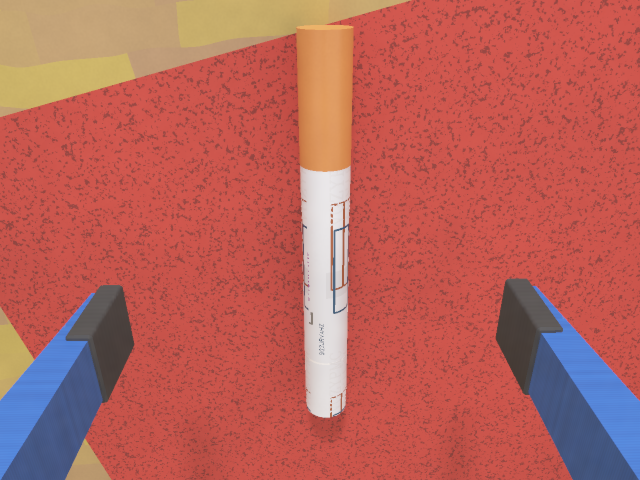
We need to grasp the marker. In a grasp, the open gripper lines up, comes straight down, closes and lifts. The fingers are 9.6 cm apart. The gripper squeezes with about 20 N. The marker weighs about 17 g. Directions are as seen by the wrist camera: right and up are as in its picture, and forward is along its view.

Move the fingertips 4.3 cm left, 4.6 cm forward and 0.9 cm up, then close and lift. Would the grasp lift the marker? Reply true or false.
false

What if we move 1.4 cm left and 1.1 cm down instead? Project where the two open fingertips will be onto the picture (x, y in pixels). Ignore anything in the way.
(75, 357) and (446, 350)

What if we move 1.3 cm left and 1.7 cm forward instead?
(103, 307) and (434, 302)
